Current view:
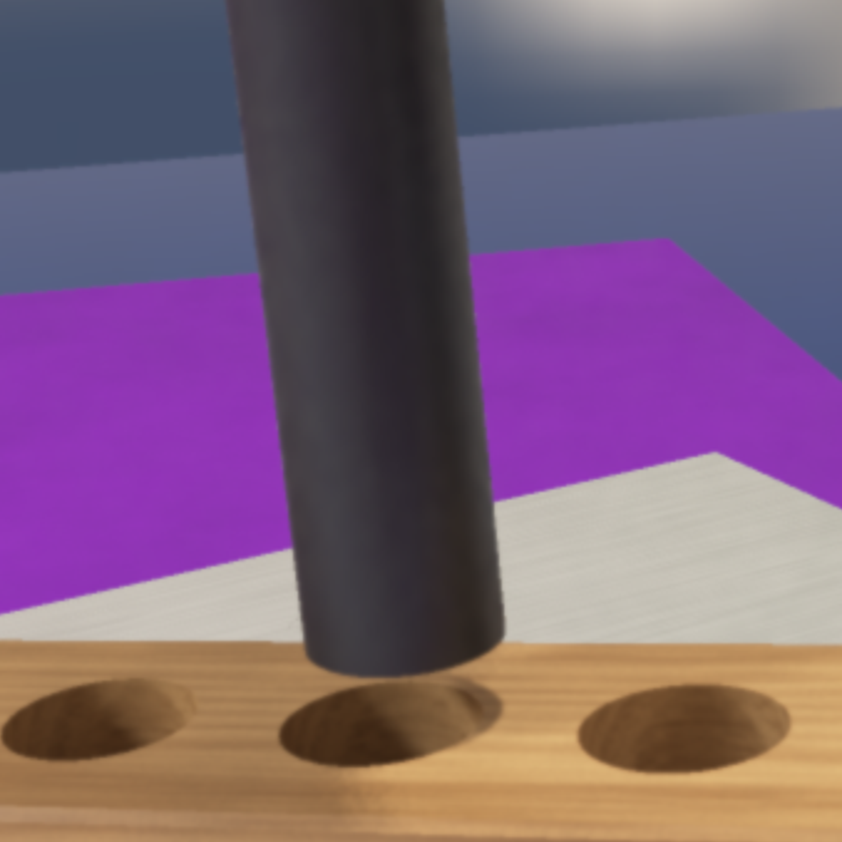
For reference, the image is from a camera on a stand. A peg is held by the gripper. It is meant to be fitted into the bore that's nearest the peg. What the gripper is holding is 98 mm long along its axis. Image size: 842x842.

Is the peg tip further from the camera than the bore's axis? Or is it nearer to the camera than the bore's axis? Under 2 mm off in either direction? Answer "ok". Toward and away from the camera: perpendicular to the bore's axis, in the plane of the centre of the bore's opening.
ok
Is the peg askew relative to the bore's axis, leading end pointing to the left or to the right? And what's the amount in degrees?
left, 0.8°
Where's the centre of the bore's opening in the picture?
[380, 722]
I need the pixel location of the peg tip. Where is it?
[405, 638]
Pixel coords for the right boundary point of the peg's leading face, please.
[505, 626]
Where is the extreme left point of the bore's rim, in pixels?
[278, 736]
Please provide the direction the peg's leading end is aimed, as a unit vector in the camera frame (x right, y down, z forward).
[0.10, 0.96, 0.27]
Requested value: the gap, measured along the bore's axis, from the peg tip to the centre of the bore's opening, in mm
10.3 mm
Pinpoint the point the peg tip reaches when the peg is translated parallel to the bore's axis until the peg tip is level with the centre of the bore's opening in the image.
[415, 721]
